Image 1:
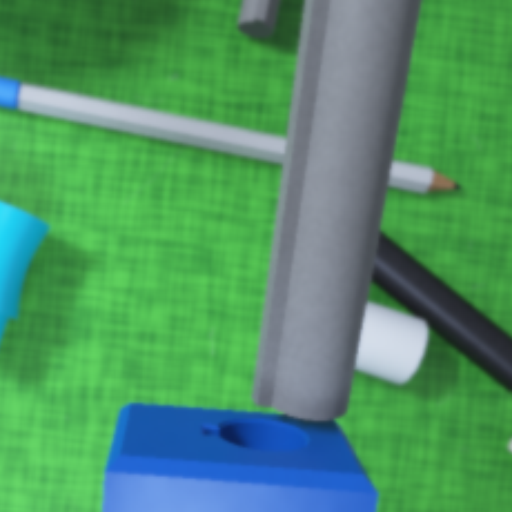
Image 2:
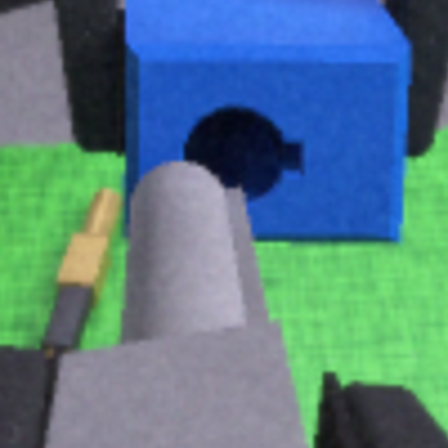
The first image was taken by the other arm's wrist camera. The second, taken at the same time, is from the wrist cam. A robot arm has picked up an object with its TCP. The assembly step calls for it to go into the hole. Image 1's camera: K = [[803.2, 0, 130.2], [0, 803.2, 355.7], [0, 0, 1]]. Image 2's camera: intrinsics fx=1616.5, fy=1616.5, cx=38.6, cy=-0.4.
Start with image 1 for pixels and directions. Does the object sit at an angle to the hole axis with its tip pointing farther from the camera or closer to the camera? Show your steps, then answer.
If it were straight, the object would be seen about 73° from end-on
It's seen about 68° from end-on
Its tail end leans 73 - 68 = 5° closer to the camera, so its tip points farther from the camera
Final answer: farther

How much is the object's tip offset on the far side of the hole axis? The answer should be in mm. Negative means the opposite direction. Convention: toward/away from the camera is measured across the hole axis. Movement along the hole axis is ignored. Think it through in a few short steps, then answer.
Image 1: tip at (306, 403), hole at (262, 433)
Image 2: tip at (179, 210), hole at (233, 158)
Let g be the gap along the axis, d the offset away from image 1's camera, and s the offset to the right in image 1
s ≈ 4.5 mm
In image 1 it looks 4.1 mm out along the axis: 0.94 g + 0.33 d - 0.01 s = 4.1
In image 2 it looks 3.9 mm out along the axis: 0.31 g + 0.89 d - 0.34 s = 3.9
Solving: g = 2.6 mm, d = 5.2 mm
Final answer: +5.2

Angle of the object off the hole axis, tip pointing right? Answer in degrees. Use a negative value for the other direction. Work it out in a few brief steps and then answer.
Tip at (306, 403)
30 mm back along its center line: (348, 138)
If it were straight, that would be at (337, 137)
The difference has a component of 10.3 px right
At about 9.73 px/mm, that's 10.3 / 9.73 = 1.1 mm
Its tail end leans asin(1.1 / 30) = 2° that way, so its tip points left
Final answer: -2

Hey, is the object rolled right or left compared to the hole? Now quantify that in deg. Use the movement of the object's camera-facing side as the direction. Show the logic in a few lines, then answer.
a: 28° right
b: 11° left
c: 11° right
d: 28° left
Across its tip, its midline runs from (260, 402) to (351, 403)
Matched to the hole, that would run from (259, 398) to (353, 407)
So it's rolled about 11° right
Final answer: c
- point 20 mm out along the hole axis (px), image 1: (280, 256)
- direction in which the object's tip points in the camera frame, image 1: [-0.07, 0.94, 0.35]
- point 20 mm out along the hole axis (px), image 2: (248, 230)
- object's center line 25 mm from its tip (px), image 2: (182, 285)
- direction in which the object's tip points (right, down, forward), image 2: [0.07, -0.12, 0.99]
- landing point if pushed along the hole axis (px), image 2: (178, 201)
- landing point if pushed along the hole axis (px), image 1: (303, 424)
